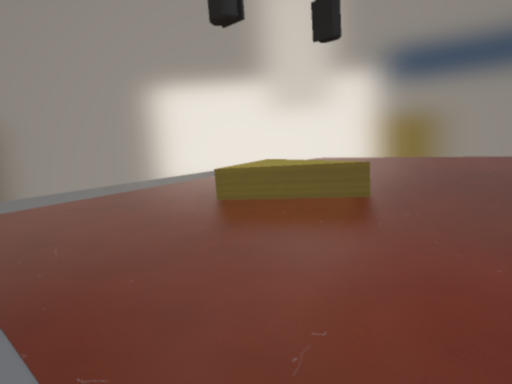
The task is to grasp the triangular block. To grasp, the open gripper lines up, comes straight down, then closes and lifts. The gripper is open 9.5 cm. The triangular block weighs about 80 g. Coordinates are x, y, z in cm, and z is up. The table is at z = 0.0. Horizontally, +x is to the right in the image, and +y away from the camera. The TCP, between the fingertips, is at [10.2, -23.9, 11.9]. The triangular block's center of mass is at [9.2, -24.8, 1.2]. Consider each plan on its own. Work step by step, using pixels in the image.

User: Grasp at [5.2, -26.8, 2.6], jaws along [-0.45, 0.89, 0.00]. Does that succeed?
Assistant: Open fingertips: [203, 162] and [254, 169]
Their height above the table: 2.6 cm
Way in: clear.
Between the pads: nothing. They close 0.3 cm short of it.
Answer: No

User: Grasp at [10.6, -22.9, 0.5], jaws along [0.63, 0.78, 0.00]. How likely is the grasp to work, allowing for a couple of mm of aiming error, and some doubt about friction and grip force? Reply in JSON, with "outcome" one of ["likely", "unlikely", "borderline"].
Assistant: Open fingertips: [260, 192] and [324, 174]
Their height above the table: 0.5 cm
Way in: a finger hits the triangular block at [245, 167].
Answer: {"outcome": "unlikely"}

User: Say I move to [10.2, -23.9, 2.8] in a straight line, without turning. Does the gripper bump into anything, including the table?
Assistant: Path of the gripper's tip: [283, 32] to [291, 155]
Height above the table: 11.9 cm to 2.8 cm
Nothing is in the way.
Answer: No.

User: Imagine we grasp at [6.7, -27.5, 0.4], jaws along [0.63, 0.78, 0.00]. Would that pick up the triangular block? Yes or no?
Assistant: Open fingertips: [198, 210] and [286, 185]
Their height above the table: 0.4 cm
Way in: a finger hits the triangular block at [298, 160].
Answer: No
